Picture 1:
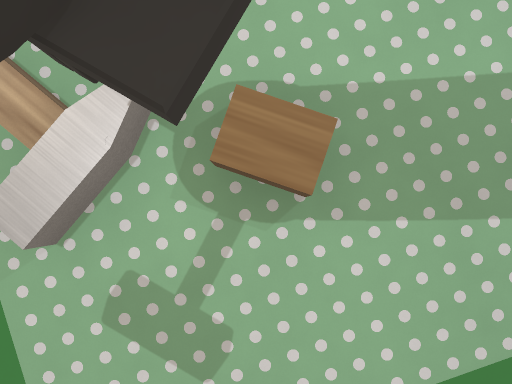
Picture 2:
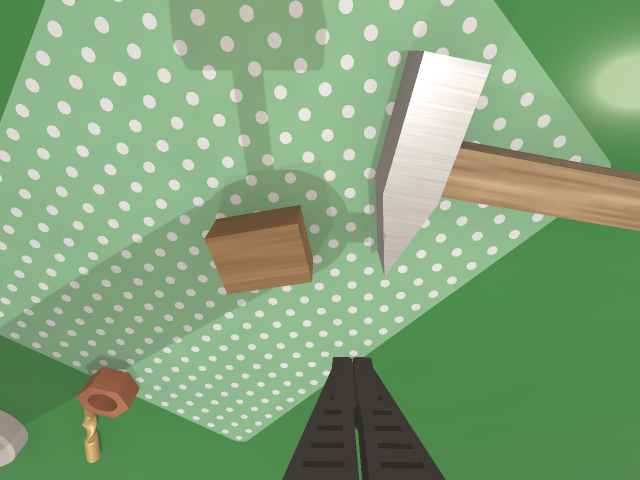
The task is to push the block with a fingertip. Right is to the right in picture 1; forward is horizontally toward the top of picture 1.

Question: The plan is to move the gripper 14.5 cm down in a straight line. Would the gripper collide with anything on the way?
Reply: Yes
